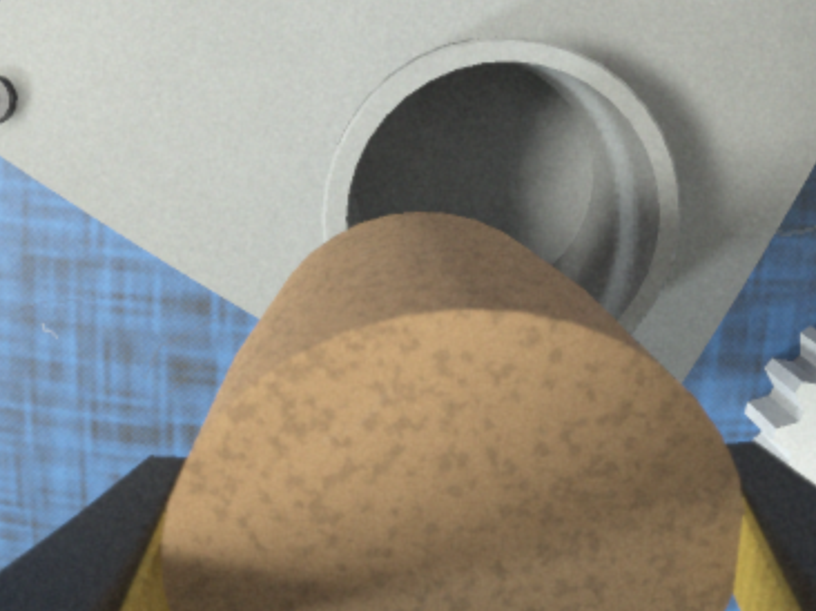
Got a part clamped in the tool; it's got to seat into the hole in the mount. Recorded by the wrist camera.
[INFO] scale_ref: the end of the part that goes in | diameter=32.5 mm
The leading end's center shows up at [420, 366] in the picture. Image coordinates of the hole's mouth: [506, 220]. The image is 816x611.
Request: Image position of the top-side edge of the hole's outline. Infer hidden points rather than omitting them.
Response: [506, 61]

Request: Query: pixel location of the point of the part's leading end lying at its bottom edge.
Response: [421, 502]

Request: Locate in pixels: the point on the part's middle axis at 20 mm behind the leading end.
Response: [440, 474]

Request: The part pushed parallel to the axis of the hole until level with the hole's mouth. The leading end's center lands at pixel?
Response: [413, 317]

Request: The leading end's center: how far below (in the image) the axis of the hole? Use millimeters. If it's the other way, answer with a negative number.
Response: +10.2

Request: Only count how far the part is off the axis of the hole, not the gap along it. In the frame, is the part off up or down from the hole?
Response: down

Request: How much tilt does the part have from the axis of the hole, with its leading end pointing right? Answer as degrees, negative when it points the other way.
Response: -1.4

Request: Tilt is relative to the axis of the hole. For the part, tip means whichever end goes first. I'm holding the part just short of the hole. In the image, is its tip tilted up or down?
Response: Up

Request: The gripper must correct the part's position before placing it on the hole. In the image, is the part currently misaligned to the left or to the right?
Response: To the left

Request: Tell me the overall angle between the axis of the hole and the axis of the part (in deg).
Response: 4.3
